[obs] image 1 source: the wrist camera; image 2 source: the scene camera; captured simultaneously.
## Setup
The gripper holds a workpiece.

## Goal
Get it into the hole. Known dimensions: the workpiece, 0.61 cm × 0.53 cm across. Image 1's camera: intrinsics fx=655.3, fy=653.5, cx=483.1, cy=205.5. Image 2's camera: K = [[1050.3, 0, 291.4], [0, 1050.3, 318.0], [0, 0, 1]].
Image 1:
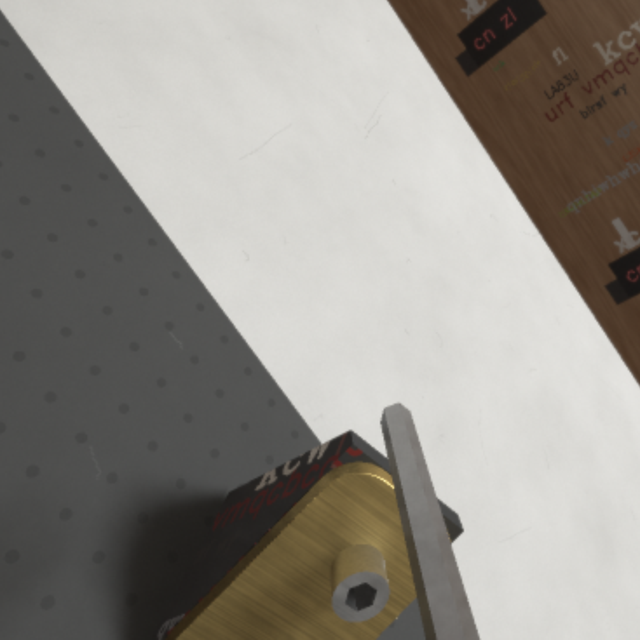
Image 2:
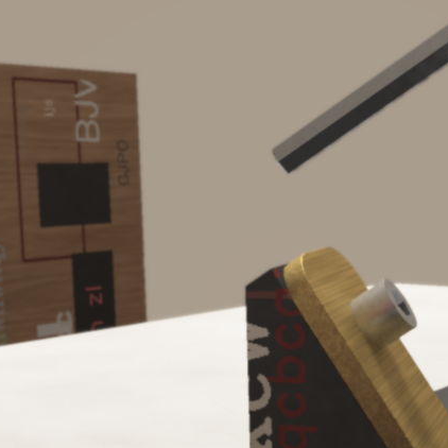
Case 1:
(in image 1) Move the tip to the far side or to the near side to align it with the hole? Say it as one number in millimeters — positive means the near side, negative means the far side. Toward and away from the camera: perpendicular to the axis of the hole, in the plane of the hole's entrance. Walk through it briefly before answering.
Image 1: tip at (395, 415), hole at (361, 597)
Image 2: tip at (281, 162), hole at (400, 302)
Let g be the gap along the axis, d the offset away from image 1's camera, and s the offset to the right in image 1
s ≈ 13.0 mm
In image 1 it looks -28.7 mm out along the axis: 0.66 g + 0.75 d - 0.05 s = -28.7
In image 2 it looks -4.3 mm out along the axis: 0.97 g + 0.19 d + 0.14 s = -4.3
Solving: g = 1.2 mm, d = -38.5 mm
So: -38.5
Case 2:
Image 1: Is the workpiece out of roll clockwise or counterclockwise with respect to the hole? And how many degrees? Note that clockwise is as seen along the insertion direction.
Counterclockwise, 2°
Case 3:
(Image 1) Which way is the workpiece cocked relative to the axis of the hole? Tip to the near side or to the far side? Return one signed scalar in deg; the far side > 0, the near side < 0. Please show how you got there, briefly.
If it were straight, the workpiece would be seen about 30° from end-on
It's seen about 30° from end-on
Its rear end leans 30 - 30 = 0°
So: 0
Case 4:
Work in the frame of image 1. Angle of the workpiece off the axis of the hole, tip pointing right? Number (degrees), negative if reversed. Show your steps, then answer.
Tip at (395, 415)
50 mm back along its center line: (447, 619)
If it were straight, that would be at (452, 614)
The difference has a component of 6.2 px left
At about 8.31 px/mm, that's 6.2 / 8.31 = 0.7 mm
Its rear end leans asin(0.7 / 50) = 1° that way, so its tip points right
So: 1
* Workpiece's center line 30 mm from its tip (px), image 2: (419, 65)
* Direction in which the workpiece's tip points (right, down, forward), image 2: [-0.80, 0.51, 0.32]
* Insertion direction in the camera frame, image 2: [-0.79, 0.52, 0.32]
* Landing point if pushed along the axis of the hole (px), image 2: (275, 166)
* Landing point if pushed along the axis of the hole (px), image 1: (394, 412)
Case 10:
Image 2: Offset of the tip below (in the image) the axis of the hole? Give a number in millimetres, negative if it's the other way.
-35.1
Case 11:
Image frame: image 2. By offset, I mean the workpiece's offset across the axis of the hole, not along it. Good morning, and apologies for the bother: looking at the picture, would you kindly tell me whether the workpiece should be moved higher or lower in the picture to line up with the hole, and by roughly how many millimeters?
Lower, by 35.1 mm
